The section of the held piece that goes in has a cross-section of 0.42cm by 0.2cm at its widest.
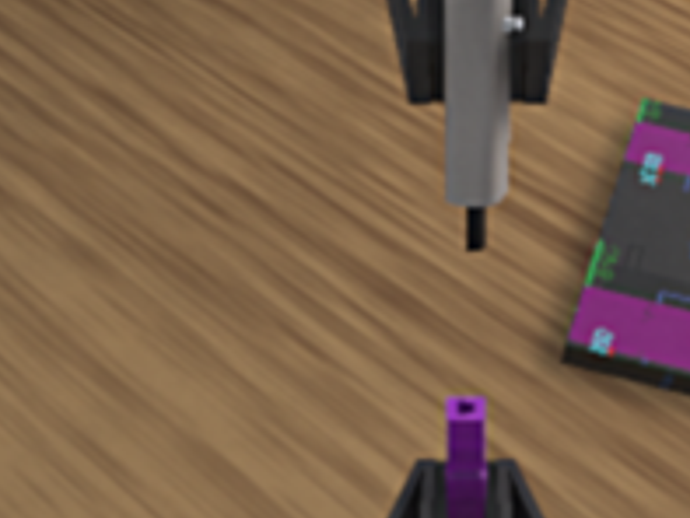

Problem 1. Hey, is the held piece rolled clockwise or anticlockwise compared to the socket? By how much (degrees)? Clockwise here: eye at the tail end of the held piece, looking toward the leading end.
Can't tell exactly from this view: probably between 53° clockwise and 3° clockwise. A closer look or another angle would help.
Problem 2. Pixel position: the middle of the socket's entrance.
(465,407)
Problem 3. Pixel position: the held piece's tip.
(476,247)
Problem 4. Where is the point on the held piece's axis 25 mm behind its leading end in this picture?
(477,45)
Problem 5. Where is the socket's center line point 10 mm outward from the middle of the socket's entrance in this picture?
(465,339)
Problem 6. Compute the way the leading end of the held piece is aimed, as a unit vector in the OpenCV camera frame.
[0.00, 0.88, 0.47]
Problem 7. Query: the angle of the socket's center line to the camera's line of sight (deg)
66°
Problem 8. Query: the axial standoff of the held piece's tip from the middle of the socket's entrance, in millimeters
22.6 mm
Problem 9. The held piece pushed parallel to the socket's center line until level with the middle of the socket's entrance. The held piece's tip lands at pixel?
(476,408)
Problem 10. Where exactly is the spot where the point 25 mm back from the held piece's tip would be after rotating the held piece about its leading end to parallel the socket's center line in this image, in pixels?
(477,45)
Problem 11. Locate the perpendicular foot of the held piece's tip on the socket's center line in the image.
(465,247)
